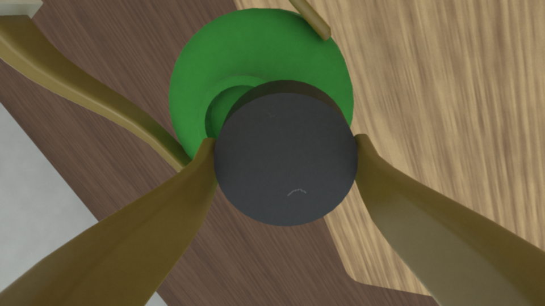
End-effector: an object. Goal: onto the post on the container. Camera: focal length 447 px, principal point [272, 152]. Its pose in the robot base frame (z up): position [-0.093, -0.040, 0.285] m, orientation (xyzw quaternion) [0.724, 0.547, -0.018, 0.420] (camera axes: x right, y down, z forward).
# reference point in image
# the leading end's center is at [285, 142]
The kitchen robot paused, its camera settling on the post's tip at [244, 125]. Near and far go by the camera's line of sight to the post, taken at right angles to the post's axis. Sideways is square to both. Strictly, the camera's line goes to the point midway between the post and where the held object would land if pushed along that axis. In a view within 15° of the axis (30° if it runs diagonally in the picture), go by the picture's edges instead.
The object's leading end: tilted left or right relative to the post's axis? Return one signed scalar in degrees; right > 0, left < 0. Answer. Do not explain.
-6.7
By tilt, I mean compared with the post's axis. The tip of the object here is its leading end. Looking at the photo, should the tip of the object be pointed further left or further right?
It should be pointed further right.
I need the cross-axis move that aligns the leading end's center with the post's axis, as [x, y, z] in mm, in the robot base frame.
[-7.3, -12.1, 5.1]
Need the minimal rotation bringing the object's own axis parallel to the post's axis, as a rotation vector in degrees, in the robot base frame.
[4, -4, 3]
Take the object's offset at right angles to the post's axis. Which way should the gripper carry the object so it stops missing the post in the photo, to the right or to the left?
It should carry it to the left.
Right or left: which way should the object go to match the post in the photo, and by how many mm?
Left, 14.2 mm
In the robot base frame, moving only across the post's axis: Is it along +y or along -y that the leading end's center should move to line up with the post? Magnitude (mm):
12.1 mm -y
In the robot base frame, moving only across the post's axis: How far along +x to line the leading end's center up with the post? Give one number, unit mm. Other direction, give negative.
-7.3
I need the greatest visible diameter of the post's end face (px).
96
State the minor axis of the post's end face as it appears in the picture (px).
91
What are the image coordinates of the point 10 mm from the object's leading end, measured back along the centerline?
[285, 154]
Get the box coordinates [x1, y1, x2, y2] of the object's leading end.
[221, 79, 349, 199]
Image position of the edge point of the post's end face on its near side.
[265, 83]
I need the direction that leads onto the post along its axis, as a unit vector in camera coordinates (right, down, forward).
[0.12, -0.30, 0.95]
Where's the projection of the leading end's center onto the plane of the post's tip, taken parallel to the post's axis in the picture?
[288, 132]
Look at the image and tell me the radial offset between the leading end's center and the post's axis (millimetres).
15.1
